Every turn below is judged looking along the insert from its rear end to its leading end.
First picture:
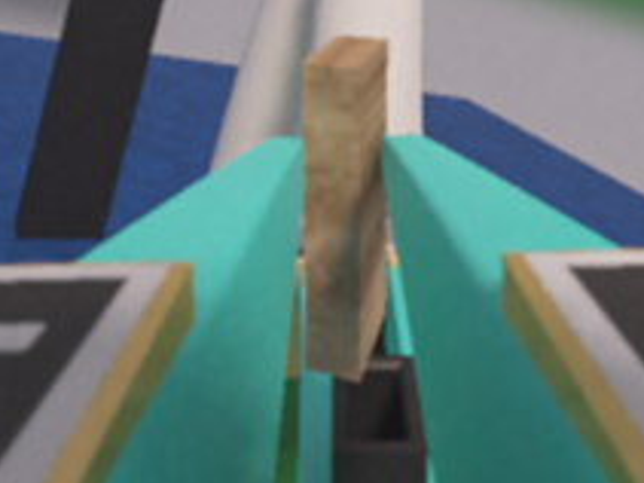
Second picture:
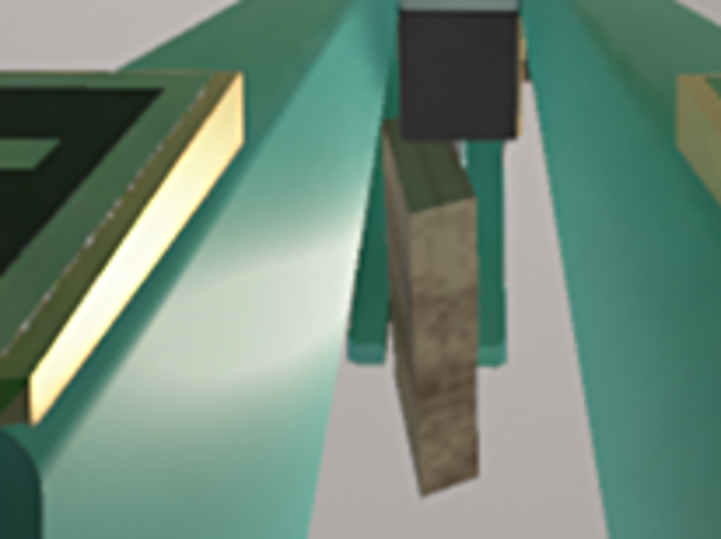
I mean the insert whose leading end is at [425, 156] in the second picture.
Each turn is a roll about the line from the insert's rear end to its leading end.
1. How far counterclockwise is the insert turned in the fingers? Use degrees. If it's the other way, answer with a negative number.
-17

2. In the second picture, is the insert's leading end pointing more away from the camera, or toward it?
toward

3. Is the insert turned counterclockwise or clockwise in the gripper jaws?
clockwise
